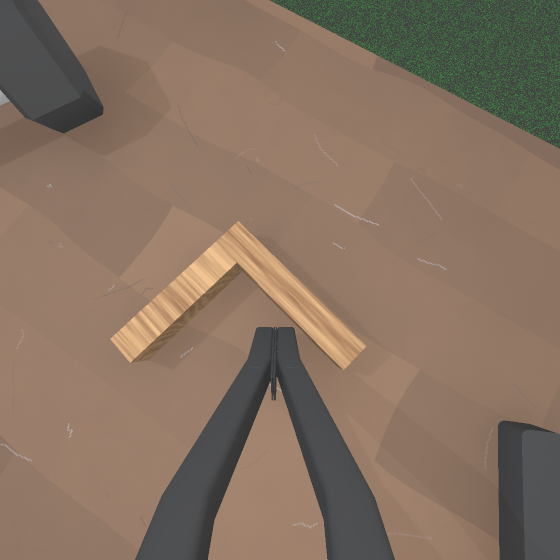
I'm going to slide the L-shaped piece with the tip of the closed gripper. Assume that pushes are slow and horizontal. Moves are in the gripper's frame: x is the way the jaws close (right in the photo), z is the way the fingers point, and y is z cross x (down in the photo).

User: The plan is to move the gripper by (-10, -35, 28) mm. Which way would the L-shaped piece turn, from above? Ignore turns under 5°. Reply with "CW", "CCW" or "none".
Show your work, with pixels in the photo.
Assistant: The push goes from (275, 337) to (257, 254).
In the photo, it goes mostly up.
The center of mass is at (241, 298).
The push's line passes right of the center of mass.
Pushing up, right of the center of mass, turns it counterclockwise.
Answer: CCW
